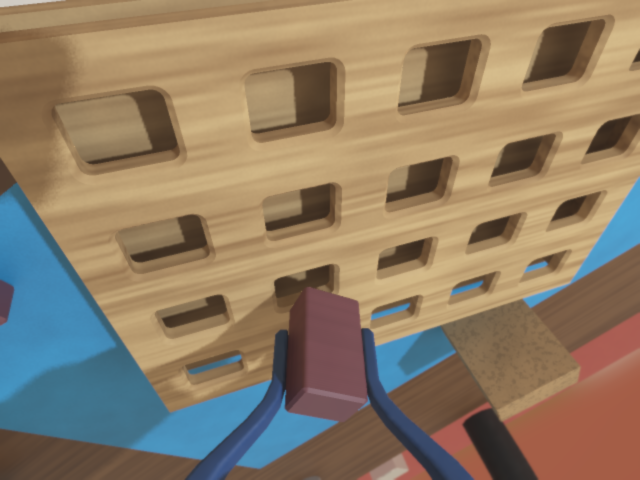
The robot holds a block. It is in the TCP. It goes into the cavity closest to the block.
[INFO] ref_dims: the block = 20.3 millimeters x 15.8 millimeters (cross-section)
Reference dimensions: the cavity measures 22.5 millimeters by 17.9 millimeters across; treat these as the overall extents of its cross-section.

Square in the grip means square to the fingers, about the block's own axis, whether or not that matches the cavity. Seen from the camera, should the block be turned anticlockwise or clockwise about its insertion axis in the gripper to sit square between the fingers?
Anticlockwise
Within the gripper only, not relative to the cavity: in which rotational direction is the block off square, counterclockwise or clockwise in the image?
Clockwise
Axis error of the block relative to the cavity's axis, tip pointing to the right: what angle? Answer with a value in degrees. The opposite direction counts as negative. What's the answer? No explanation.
18
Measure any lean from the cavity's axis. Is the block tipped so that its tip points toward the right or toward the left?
Its tip points toward the right.
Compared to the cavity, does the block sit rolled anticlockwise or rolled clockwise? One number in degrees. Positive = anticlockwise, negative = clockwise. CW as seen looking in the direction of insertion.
-25
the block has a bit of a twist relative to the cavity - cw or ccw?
cw
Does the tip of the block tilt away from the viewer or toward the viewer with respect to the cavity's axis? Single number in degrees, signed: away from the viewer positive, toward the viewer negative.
5
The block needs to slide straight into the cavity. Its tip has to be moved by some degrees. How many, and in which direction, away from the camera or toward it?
5 degrees, toward the camera.
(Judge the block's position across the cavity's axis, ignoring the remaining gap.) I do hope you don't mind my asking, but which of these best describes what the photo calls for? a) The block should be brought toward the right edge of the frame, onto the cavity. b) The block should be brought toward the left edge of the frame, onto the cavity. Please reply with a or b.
b
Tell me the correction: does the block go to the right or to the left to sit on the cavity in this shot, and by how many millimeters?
To the left, 3.6 millimeters
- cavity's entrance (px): (306, 289)
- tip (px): (323, 304)
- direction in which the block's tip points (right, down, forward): [-0.01, -0.70, 0.72]
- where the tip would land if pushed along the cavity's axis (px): (315, 286)
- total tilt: 18°
